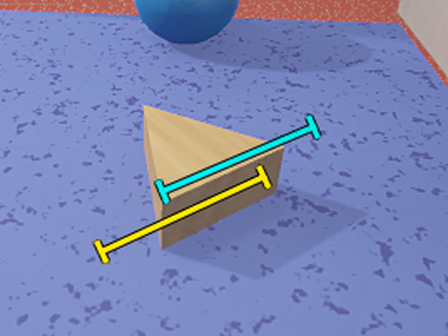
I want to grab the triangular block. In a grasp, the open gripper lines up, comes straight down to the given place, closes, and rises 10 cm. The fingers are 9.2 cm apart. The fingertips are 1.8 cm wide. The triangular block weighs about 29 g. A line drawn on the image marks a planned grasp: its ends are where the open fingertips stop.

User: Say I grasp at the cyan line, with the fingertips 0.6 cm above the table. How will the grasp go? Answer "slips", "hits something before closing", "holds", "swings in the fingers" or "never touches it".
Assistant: hits something before closing
